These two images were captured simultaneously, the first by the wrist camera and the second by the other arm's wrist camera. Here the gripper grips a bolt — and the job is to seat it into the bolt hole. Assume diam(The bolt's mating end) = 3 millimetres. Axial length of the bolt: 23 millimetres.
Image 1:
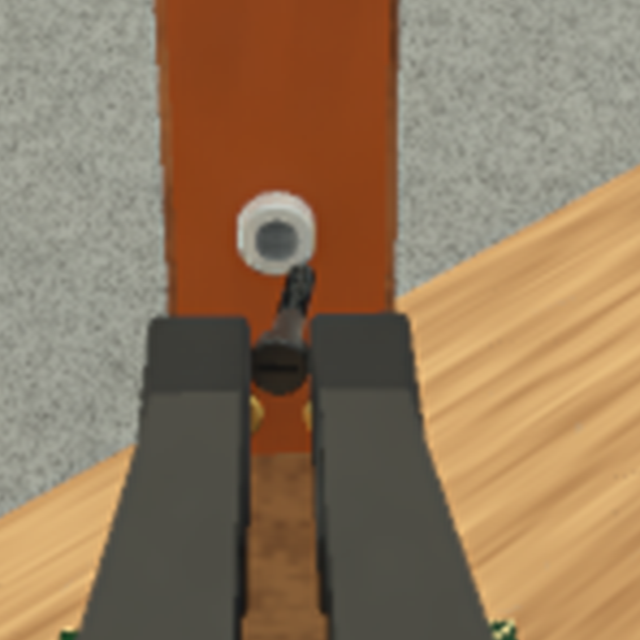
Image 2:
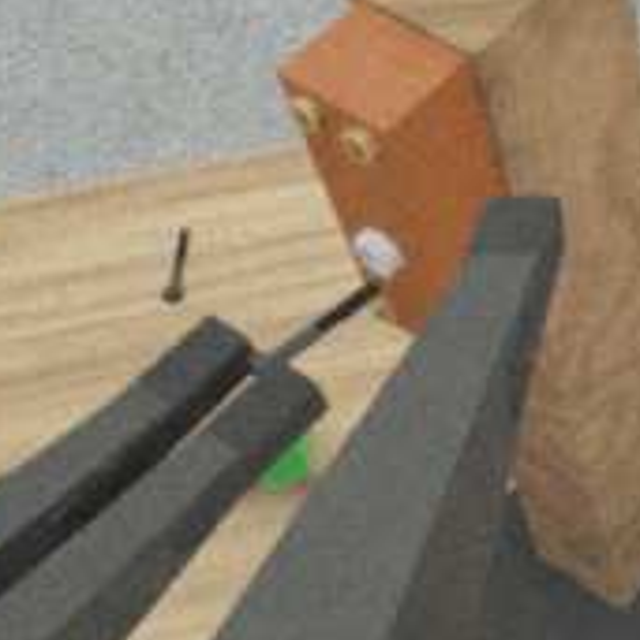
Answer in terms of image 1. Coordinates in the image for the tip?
[301, 276]

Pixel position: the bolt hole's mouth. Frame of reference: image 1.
[276, 241]

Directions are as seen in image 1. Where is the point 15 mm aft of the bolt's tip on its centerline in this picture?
[286, 333]

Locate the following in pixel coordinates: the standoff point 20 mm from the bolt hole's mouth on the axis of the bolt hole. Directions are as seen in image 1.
[278, 330]

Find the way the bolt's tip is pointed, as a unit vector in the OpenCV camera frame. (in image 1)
[0.10, -0.41, 0.91]

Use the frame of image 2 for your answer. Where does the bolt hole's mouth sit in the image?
[370, 260]

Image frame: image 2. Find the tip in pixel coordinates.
[376, 286]

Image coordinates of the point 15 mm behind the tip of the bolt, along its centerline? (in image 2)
[300, 342]

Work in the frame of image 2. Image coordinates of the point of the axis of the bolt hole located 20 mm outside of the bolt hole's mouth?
[278, 346]

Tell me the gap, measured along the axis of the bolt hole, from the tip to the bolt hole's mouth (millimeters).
2.1

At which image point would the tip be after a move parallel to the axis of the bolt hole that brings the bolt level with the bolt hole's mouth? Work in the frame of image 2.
[385, 277]

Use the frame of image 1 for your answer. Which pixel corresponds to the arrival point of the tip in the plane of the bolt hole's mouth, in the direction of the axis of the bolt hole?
[301, 267]

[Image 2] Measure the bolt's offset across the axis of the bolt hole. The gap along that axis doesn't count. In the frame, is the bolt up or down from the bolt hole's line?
It's down from the line in the frame.

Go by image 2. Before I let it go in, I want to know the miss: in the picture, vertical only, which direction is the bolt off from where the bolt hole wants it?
Down

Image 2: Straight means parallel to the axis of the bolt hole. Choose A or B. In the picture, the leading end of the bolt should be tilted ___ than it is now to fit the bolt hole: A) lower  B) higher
B

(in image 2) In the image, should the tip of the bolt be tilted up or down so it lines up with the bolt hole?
up
